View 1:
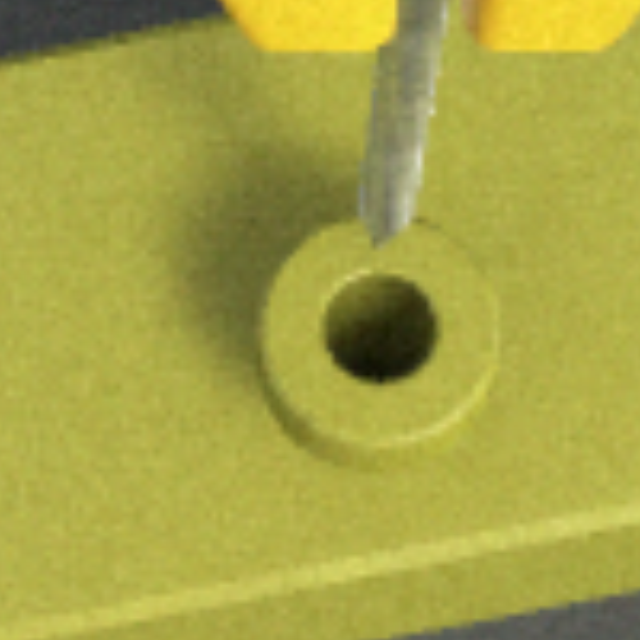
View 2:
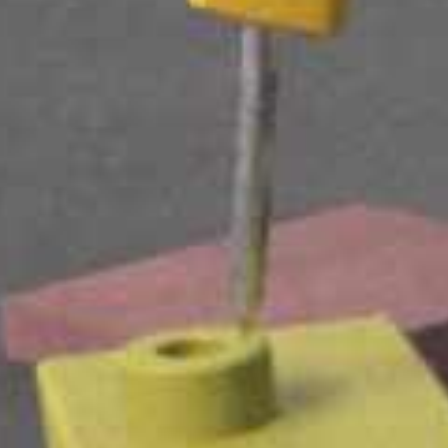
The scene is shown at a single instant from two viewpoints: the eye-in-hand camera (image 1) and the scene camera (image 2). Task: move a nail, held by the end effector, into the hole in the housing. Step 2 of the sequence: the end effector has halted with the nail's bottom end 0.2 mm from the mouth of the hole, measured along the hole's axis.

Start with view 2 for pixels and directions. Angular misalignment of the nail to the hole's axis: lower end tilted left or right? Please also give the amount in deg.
Left, 10°

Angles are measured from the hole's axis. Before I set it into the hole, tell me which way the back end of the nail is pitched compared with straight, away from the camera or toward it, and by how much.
Toward the camera by 3°

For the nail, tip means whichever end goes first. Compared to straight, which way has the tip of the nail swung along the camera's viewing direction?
Away from the camera
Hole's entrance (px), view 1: (379, 326)
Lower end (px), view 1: (379, 246)
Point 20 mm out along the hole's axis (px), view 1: (397, 205)
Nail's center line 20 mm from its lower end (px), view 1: (410, 40)
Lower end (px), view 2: (243, 340)
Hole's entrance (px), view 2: (192, 346)
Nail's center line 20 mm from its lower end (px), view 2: (258, 94)
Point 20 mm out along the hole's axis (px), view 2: (159, 97)
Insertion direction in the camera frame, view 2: [0.05, 0.90, 0.43]
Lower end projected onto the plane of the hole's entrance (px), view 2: (244, 342)
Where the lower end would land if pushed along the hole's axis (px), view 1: (379, 247)

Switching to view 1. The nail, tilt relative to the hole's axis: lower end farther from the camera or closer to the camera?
Closer

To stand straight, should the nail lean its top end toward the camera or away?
toward

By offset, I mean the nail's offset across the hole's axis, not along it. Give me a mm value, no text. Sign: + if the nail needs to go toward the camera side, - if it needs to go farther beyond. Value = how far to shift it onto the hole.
4.1

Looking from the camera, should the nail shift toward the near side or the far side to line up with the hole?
Near side
